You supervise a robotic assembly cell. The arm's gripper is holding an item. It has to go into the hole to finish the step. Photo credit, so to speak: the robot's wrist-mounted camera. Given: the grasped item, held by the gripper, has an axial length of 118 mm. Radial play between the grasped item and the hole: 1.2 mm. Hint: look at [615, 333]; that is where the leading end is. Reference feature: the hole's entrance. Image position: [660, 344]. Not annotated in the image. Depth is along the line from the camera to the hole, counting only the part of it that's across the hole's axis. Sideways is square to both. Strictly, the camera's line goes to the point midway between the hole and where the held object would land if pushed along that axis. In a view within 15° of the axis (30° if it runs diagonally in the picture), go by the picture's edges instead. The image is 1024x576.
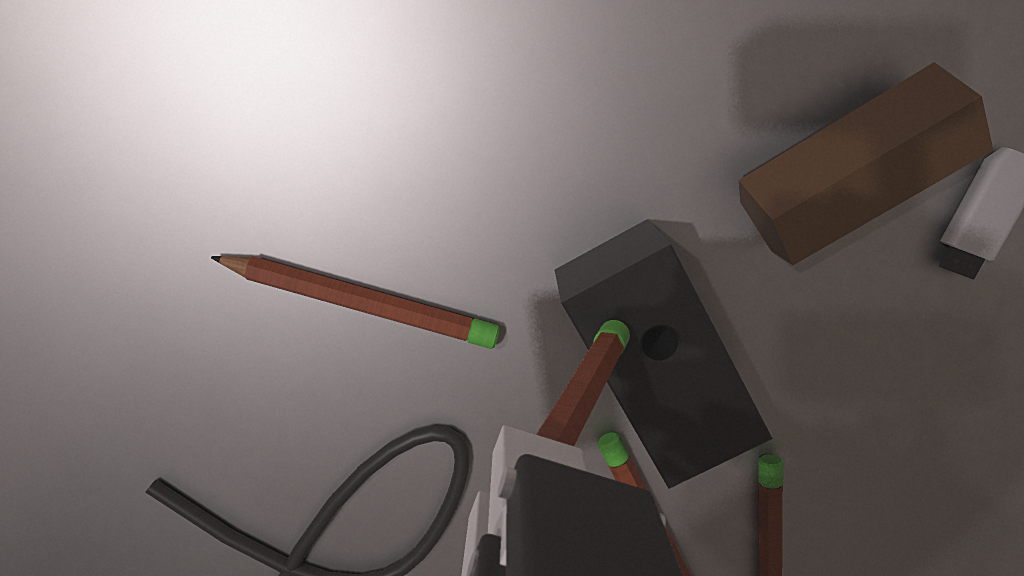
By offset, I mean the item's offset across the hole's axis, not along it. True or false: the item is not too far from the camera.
True
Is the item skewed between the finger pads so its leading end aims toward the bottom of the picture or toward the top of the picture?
Up
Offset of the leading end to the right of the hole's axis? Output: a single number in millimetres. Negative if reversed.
-12.3
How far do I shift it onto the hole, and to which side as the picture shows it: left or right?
12.3 mm to the right
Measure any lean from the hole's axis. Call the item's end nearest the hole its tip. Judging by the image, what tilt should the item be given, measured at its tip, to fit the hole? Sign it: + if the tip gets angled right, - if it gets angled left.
-17°
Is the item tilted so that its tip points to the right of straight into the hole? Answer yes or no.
yes
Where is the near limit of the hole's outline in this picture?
[653, 329]
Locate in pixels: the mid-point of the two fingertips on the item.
[524, 484]
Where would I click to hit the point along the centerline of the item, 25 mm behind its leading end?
[599, 360]
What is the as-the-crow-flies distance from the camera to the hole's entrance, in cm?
25.4 cm
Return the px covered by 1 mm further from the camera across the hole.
2.7
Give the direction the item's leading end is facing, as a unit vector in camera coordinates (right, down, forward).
[0.32, -0.28, 0.90]
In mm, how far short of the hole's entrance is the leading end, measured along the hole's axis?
4.6 mm
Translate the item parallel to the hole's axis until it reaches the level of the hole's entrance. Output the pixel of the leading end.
[613, 328]
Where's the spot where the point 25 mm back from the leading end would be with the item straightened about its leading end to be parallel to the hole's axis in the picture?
[626, 361]
